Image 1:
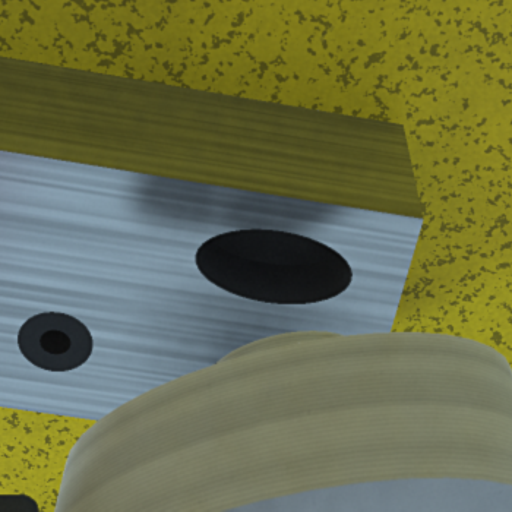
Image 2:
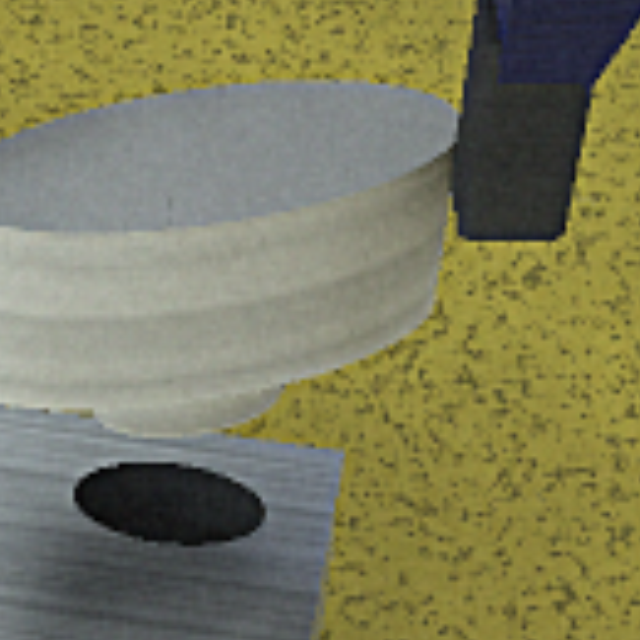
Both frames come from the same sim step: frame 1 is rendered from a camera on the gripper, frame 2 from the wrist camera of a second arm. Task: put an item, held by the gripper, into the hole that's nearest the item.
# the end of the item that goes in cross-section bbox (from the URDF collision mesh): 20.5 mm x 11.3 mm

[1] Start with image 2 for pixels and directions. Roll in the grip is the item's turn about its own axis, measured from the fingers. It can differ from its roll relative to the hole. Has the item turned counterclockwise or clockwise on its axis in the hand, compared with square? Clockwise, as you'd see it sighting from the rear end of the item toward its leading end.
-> counterclockwise

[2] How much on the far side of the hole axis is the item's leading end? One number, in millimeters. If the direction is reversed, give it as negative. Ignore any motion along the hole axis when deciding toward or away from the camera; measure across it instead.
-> -2

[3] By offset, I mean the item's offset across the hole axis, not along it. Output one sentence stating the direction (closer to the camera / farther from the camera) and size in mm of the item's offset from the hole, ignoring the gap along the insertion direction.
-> The item is 2 mm closer to the camera.

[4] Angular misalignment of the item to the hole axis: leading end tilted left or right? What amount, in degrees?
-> 1 deg left

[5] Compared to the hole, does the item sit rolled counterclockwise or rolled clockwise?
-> counterclockwise

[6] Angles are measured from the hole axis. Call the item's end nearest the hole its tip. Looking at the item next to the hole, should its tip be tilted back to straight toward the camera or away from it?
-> Its tip should be tilted back away from the camera.

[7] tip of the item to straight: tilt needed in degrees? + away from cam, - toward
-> +4°
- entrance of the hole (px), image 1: (274, 267)
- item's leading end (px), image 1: (284, 373)
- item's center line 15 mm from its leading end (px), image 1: (287, 464)
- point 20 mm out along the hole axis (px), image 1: (272, 372)
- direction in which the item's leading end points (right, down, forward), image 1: [-0.03, -0.37, 0.93]
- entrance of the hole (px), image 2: (169, 503)
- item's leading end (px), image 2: (187, 399)
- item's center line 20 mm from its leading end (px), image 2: (199, 241)
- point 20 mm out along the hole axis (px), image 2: (175, 369)
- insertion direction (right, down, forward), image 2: [0.02, 0.57, 0.82]
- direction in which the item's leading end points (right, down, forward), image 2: [0.00, 0.63, 0.78]
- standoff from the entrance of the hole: 18 mm
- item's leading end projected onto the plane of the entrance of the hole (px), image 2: (181, 517)
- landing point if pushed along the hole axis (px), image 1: (283, 279)

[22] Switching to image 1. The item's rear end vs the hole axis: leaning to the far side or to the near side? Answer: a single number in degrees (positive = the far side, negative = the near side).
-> -4
